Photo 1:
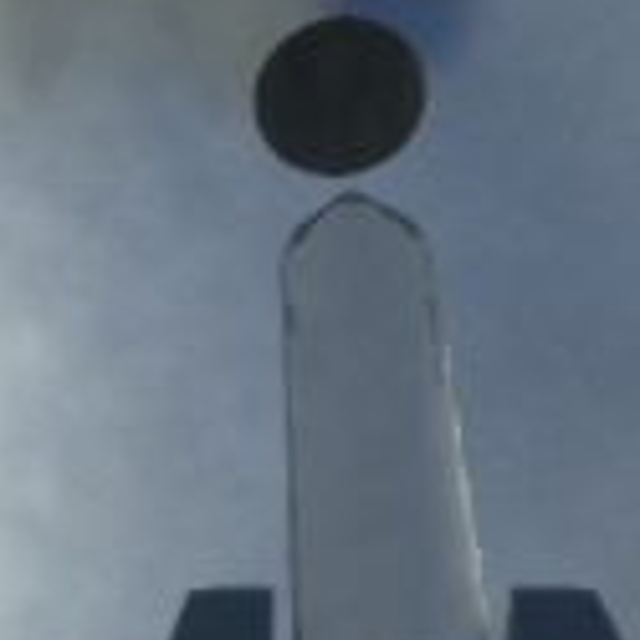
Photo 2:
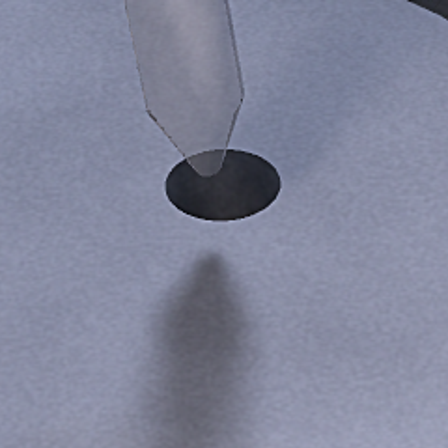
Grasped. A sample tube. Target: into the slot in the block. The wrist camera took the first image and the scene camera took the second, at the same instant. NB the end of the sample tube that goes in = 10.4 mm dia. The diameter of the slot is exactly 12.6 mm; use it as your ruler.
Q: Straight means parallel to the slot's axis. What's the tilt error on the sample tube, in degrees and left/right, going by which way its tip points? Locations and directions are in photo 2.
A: 7° right

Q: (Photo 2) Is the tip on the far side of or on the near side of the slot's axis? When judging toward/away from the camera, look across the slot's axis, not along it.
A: Near side

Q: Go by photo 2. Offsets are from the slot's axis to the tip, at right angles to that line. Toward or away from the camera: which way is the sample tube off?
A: Toward the camera
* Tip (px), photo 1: (351, 205)
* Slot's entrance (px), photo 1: (339, 98)
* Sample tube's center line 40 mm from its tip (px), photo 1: (381, 537)
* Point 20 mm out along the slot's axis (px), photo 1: (388, 222)
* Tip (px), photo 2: (208, 168)
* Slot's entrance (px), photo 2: (222, 184)
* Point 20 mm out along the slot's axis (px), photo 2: (217, 32)
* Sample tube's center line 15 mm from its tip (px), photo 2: (186, 53)
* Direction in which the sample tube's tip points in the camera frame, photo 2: [0.17, 0.72, 0.67]
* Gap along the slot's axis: 6.3 mm
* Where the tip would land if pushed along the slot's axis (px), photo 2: (210, 215)
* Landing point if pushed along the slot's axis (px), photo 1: (337, 167)

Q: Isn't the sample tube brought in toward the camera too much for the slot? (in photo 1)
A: No
